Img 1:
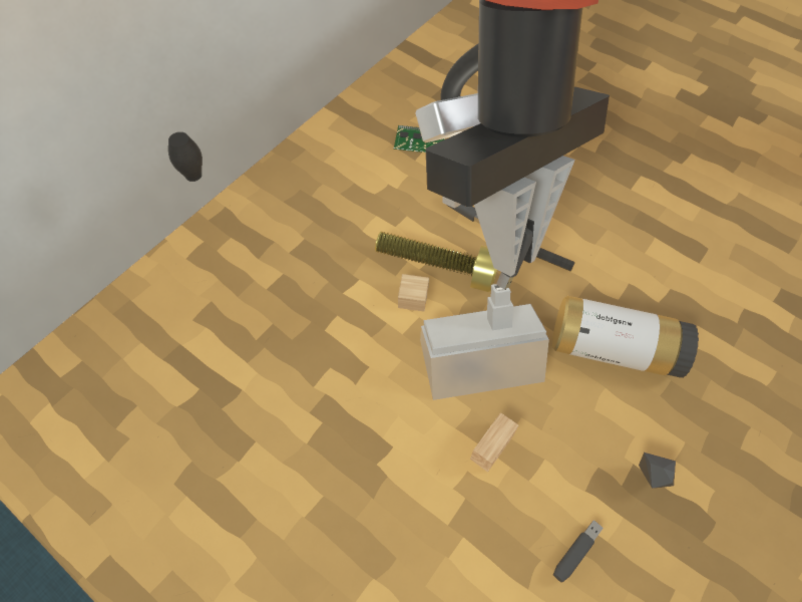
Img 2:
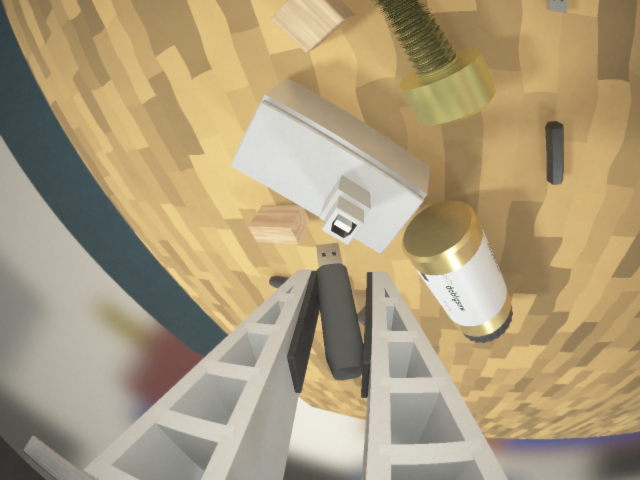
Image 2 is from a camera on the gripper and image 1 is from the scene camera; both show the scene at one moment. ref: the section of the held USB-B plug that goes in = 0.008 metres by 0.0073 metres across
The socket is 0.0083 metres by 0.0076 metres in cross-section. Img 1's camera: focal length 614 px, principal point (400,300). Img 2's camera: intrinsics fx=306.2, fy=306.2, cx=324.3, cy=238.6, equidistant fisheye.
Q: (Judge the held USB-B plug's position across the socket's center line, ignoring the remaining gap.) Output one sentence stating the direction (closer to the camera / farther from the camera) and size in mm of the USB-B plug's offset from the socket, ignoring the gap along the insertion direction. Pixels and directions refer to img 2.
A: The USB-B plug is 7.1 mm farther from the camera.
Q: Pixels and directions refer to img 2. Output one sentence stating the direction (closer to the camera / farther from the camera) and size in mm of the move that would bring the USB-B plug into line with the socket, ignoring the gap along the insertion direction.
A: Move it 7.1 mm closer to the camera.
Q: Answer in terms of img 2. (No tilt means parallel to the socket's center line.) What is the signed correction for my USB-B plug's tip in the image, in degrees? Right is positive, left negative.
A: 15°
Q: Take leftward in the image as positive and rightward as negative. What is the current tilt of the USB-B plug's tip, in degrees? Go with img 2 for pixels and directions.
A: 15°
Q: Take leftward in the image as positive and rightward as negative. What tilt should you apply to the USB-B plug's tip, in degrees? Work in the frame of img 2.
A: -15°
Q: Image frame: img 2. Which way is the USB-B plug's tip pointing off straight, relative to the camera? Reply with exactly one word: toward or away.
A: toward
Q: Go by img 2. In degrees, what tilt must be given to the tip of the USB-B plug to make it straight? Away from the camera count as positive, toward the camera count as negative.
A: +10°
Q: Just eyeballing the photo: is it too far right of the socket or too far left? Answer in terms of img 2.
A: It's too far left.
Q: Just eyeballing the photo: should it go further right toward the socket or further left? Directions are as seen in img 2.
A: It should go further right.
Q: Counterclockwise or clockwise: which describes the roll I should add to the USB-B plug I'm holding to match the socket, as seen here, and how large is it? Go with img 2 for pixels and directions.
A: Clockwise, 34°.
